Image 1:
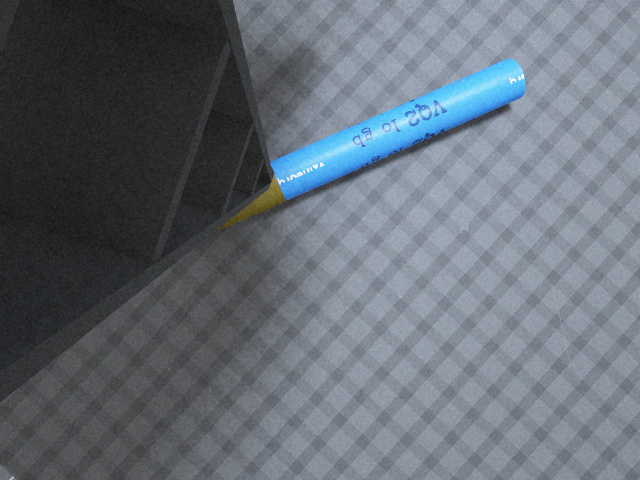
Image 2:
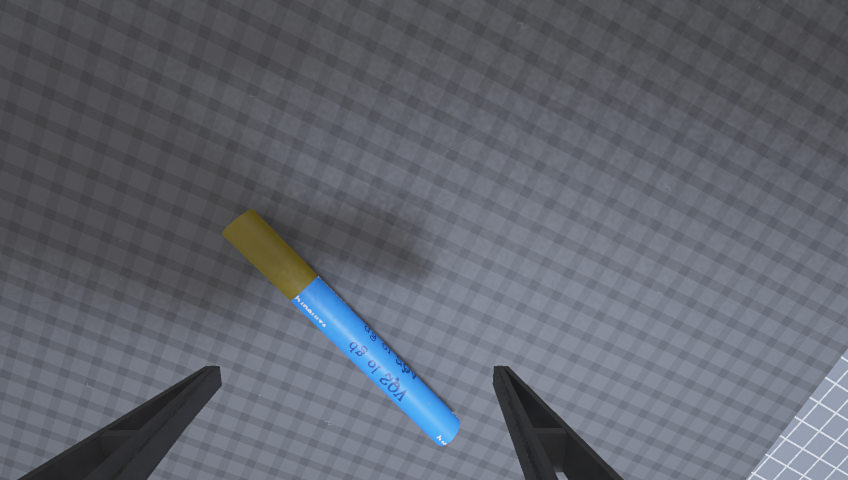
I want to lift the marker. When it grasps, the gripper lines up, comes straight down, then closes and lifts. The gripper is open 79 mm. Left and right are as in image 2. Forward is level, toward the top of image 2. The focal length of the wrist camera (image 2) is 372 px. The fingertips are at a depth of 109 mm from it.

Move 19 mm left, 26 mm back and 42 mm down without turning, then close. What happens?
The fingers miss it, and close on air.

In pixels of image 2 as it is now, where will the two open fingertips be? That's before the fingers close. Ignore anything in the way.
[232, 373] and [424, 373]
